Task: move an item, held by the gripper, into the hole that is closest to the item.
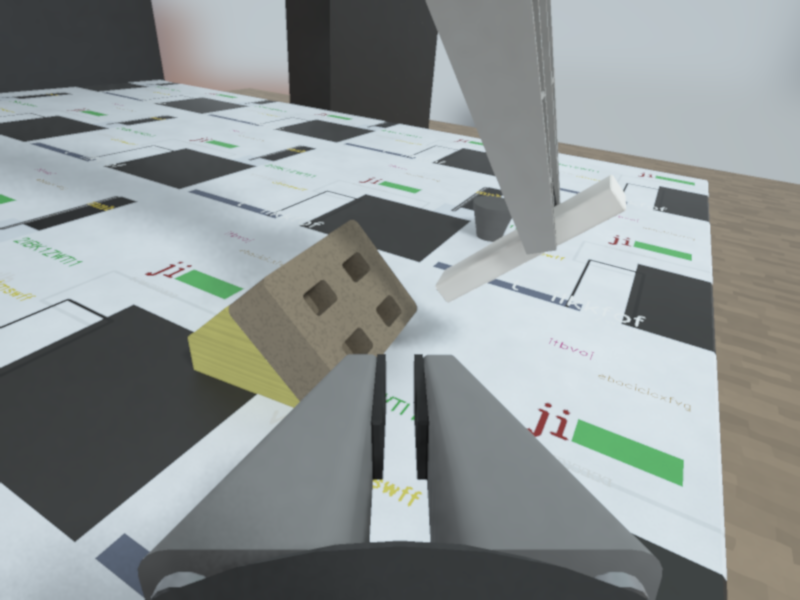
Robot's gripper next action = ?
Turn the item 4° clockwise, as seen from its back end. Shift the item 3.4 mm up in the image and 0.8 mm closer to the camera. Then push it straight in.
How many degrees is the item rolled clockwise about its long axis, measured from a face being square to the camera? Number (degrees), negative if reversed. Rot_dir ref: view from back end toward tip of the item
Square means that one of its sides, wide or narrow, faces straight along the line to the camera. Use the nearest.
-17
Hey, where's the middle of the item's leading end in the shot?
(445, 286)
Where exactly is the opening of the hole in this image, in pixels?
(389, 310)
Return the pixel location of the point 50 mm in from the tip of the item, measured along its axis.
(536, 236)
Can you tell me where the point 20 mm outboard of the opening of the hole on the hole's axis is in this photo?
(416, 295)
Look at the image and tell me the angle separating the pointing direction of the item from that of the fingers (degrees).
68°
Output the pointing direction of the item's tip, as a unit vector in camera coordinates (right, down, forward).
[-0.71, 0.40, 0.58]
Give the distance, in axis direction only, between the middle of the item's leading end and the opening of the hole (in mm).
36.5 mm
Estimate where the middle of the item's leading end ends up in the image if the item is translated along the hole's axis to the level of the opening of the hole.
(392, 315)
